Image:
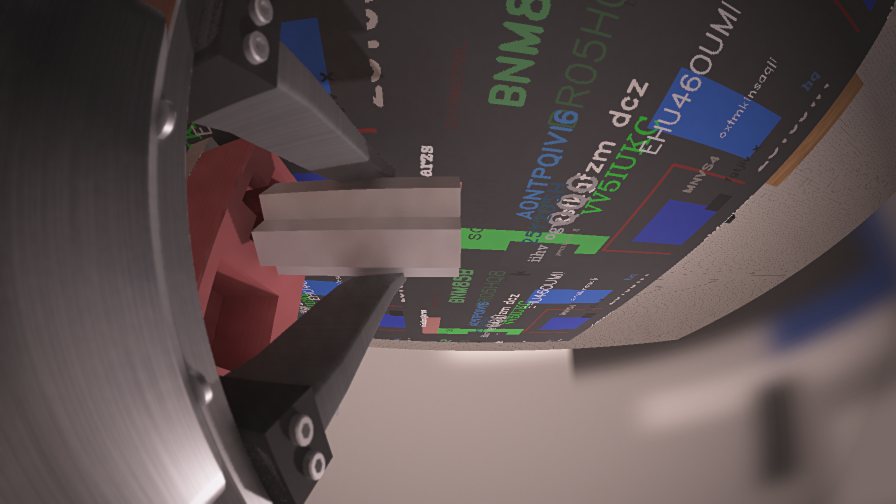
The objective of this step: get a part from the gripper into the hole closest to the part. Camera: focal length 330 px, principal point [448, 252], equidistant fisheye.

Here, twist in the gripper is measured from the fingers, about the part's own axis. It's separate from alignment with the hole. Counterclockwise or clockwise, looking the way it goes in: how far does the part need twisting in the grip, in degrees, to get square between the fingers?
clockwise, 22.8 degrees

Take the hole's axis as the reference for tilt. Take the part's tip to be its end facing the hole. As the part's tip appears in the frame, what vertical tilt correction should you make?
Tip tilted down

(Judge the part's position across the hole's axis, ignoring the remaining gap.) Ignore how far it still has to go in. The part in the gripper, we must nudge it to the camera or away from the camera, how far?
Away from the camera, 5 mm.

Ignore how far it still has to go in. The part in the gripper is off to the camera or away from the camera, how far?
To the camera, 5 mm.

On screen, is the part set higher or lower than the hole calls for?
lower

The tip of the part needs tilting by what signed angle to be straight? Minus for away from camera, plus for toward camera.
-7.7°

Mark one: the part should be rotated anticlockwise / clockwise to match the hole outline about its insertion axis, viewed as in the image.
anticlockwise

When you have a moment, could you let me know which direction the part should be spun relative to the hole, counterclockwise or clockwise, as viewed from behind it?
Counterclockwise

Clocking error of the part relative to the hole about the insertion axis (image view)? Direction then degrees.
CW 32.2 deg
